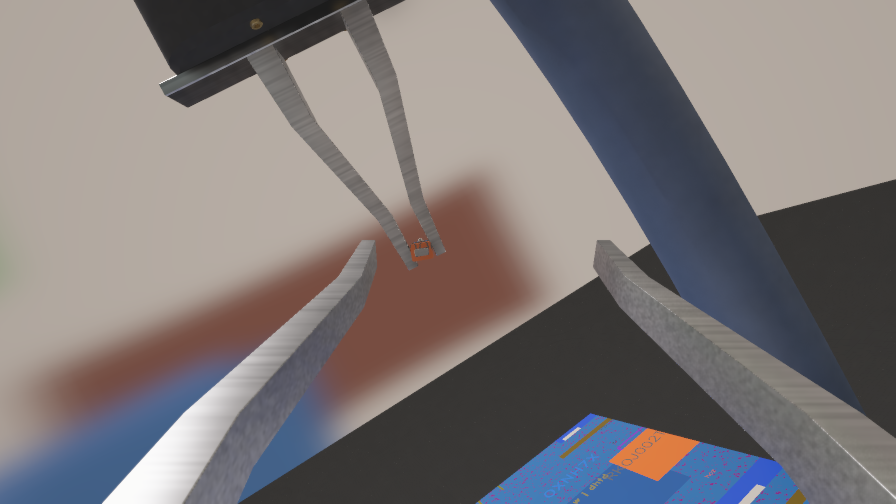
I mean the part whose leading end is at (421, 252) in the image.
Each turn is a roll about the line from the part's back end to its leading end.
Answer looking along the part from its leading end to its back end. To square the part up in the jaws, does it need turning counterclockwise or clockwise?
counterclockwise
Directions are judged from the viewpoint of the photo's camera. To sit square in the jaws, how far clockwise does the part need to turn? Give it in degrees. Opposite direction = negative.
-18
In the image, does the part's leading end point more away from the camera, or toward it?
toward
